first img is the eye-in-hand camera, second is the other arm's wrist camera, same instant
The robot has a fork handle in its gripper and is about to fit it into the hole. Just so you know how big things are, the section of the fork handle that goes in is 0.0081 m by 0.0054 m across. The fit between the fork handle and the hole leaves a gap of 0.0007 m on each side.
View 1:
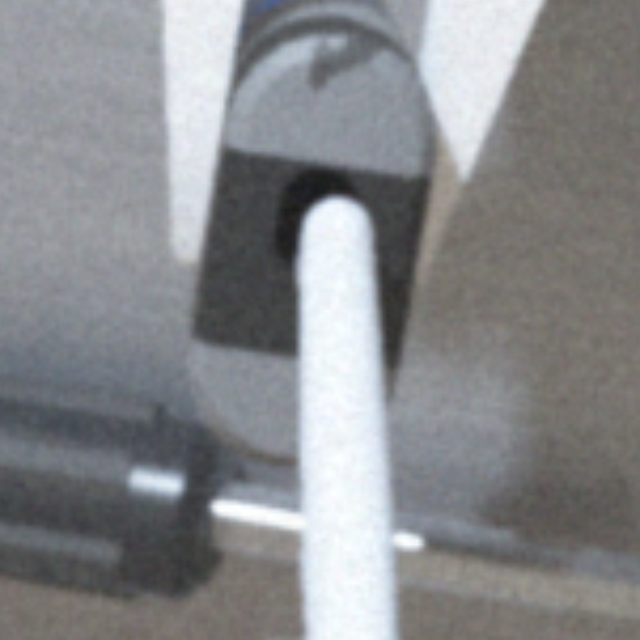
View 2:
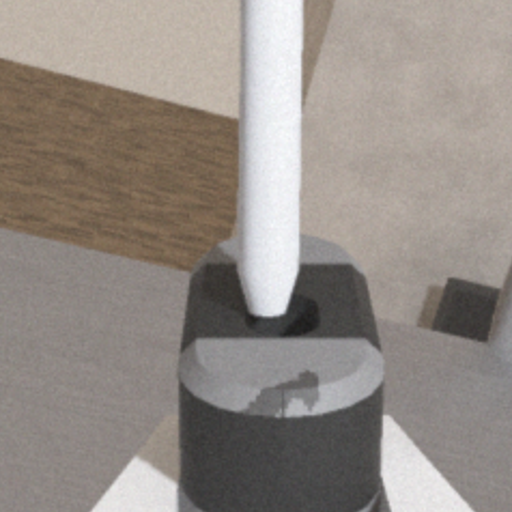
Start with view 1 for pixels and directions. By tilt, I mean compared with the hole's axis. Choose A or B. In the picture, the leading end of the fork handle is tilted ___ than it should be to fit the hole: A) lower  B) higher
B

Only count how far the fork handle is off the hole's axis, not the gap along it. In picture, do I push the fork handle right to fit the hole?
No

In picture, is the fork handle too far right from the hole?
Yes

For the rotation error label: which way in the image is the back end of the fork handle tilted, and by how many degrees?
Left, 2.1°

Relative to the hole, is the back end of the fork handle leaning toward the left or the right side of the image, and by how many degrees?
Toward the left side, 2.1 degrees
